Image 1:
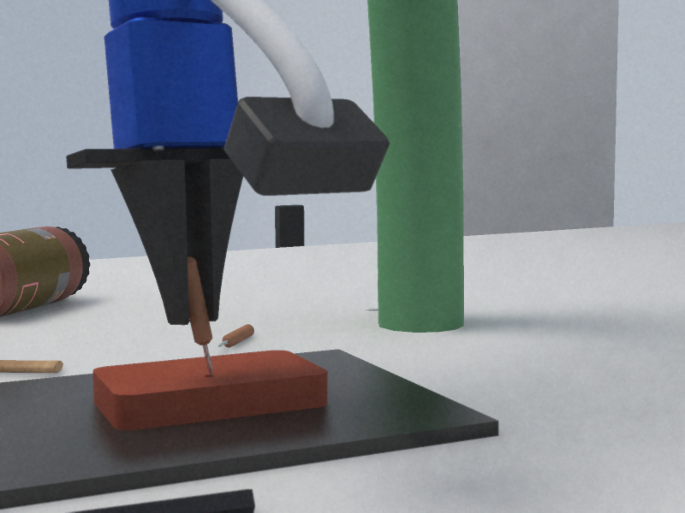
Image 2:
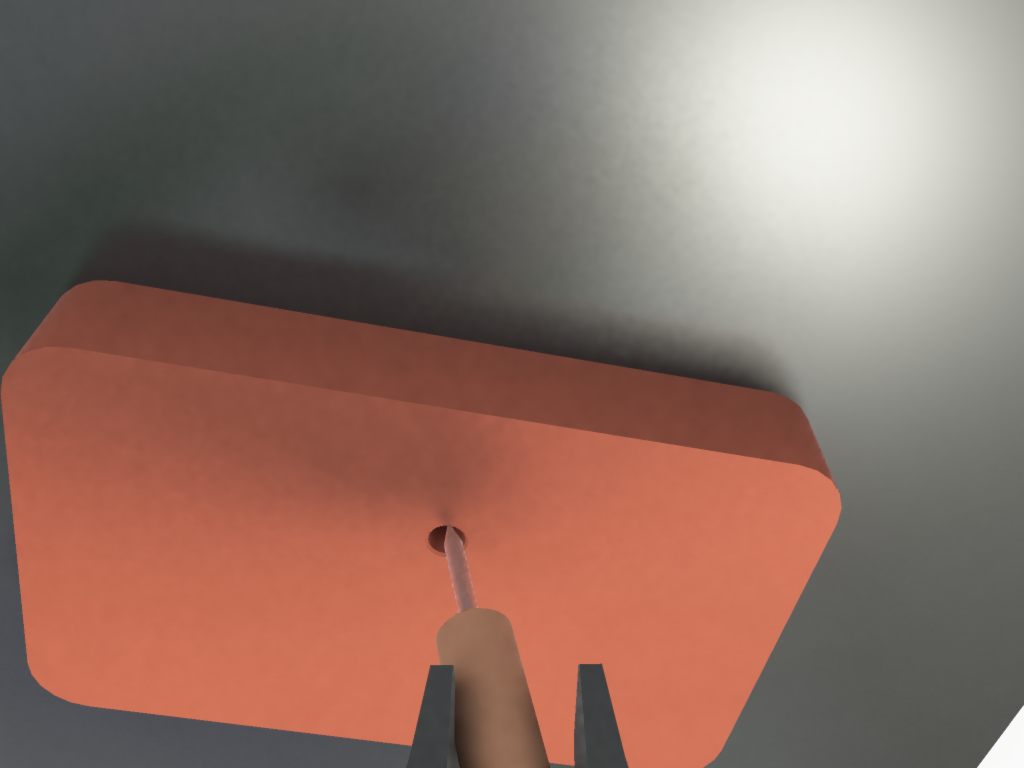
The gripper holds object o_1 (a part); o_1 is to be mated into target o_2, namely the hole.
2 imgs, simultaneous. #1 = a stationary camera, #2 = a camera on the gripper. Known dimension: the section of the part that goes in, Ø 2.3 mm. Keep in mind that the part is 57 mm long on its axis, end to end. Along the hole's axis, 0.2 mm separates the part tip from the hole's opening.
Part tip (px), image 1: (211, 376)
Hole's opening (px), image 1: (209, 375)
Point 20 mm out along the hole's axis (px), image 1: (208, 333)
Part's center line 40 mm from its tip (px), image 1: (193, 293)
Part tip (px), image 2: (448, 525)
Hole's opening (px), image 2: (446, 541)
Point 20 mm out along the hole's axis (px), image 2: (437, 667)
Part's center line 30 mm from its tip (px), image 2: (495, 727)
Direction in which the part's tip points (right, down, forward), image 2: [-0.20, -0.56, 0.80]
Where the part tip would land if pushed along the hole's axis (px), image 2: (448, 524)
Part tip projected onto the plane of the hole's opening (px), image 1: (211, 376)

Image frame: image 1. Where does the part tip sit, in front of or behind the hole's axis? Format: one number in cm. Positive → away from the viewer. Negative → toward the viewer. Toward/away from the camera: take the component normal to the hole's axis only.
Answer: -0.27

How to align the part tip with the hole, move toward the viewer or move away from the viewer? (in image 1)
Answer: Away

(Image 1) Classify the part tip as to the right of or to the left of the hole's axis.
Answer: Right

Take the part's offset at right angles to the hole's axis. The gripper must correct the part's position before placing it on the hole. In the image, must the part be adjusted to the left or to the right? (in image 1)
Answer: To the left

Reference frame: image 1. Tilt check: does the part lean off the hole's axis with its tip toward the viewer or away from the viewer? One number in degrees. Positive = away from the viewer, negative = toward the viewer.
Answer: 4.6

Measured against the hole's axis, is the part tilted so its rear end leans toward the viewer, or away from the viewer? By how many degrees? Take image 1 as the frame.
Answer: Toward, 4.6°

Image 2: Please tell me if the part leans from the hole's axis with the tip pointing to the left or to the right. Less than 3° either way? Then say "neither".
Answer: Left

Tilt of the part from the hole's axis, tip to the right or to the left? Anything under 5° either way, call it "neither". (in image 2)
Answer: Left
